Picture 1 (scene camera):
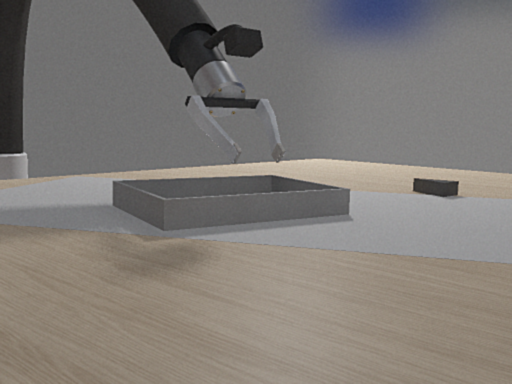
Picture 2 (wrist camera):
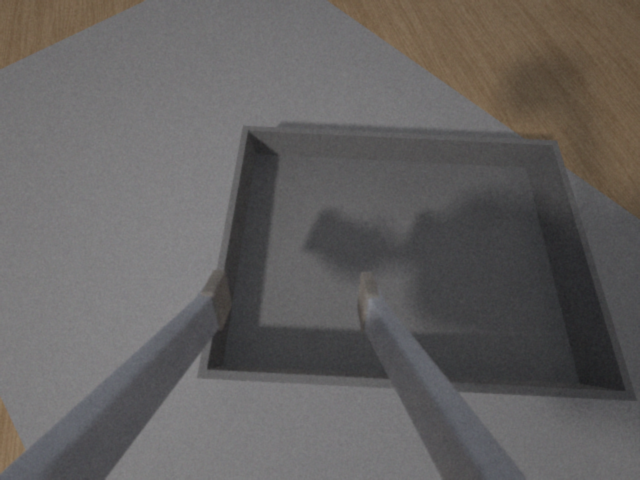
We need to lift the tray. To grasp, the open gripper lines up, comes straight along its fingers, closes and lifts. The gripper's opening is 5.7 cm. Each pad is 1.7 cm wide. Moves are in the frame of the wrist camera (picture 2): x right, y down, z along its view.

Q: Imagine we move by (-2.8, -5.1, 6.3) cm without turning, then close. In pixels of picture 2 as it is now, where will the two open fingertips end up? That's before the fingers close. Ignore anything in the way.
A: (218, 194) and (303, 196)

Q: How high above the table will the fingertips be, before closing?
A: 1.2 cm

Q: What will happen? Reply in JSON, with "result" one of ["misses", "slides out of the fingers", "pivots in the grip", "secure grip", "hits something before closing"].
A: {"result": "secure grip"}
